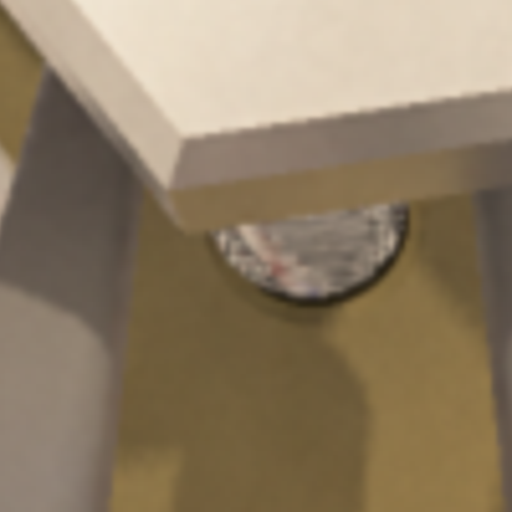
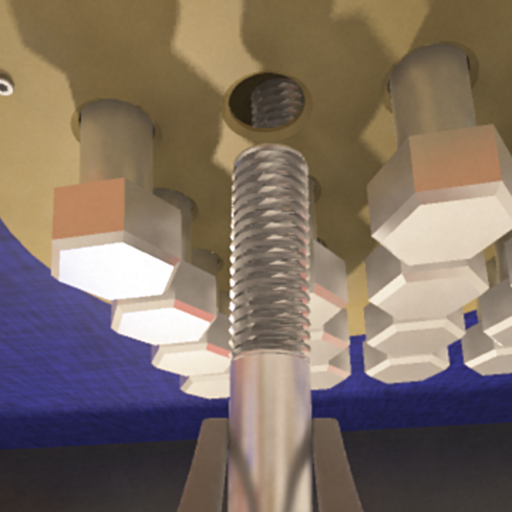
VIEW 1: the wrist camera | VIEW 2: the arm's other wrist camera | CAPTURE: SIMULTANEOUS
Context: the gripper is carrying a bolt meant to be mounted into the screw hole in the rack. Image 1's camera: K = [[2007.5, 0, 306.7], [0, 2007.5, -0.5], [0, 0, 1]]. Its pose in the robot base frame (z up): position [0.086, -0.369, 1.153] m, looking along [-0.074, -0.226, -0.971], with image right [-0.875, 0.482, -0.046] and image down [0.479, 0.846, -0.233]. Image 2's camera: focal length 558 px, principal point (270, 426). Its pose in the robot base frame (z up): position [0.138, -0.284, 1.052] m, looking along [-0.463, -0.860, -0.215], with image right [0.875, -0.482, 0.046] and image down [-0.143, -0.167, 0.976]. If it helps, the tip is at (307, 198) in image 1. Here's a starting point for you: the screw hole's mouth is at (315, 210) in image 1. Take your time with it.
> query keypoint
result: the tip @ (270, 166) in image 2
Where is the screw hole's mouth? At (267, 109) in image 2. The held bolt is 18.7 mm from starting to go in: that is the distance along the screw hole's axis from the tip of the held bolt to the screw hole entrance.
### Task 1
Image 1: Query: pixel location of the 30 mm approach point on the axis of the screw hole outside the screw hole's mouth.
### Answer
(301, 168)

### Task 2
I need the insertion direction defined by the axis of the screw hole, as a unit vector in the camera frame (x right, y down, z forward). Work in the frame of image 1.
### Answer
[0.05, 0.23, 0.97]

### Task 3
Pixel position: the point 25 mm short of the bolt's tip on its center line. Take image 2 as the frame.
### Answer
(270, 256)

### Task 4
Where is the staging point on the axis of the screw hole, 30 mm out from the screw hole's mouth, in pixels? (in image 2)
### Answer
(272, 208)

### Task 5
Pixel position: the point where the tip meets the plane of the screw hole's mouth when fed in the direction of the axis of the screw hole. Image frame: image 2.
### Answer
(267, 105)

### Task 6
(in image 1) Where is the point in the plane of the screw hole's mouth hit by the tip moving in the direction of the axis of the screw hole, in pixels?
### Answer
(315, 222)

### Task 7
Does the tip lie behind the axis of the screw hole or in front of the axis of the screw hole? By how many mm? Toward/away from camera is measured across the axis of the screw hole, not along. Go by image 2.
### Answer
1 mm in front

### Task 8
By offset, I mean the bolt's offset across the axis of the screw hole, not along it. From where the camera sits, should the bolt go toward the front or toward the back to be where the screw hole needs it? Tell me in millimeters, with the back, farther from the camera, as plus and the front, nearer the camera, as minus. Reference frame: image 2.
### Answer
+1 mm

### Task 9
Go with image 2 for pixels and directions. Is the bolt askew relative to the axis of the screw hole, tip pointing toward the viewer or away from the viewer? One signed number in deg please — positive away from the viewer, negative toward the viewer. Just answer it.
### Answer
-1.4

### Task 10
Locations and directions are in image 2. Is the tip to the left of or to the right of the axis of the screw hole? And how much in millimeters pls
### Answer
0 mm

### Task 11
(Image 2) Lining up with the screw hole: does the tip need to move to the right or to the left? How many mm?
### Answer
0 mm

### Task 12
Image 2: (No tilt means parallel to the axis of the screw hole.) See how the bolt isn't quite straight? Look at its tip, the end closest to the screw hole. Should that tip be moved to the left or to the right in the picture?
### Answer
Left

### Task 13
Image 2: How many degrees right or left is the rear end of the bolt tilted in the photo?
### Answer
2.7° left.

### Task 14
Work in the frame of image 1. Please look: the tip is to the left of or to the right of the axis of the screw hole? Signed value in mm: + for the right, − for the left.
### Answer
0

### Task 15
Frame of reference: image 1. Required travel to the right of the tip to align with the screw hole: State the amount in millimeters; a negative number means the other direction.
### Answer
0
